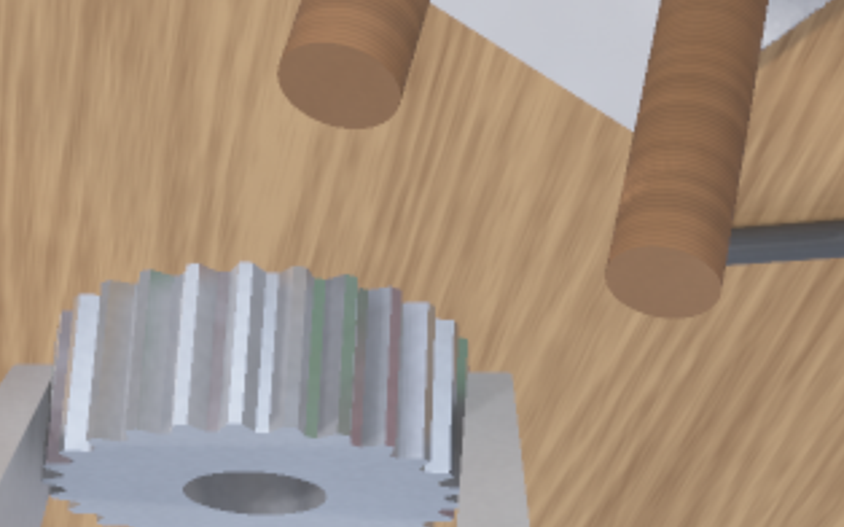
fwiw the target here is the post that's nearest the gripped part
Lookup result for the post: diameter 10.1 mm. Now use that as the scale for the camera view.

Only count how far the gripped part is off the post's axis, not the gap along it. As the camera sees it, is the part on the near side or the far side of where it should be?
the far side

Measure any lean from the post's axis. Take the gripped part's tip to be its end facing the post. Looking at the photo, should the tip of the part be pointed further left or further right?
It should be pointed further right.

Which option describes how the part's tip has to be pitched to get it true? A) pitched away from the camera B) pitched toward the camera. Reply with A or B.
A

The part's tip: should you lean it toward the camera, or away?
away

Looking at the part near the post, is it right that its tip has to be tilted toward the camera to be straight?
No
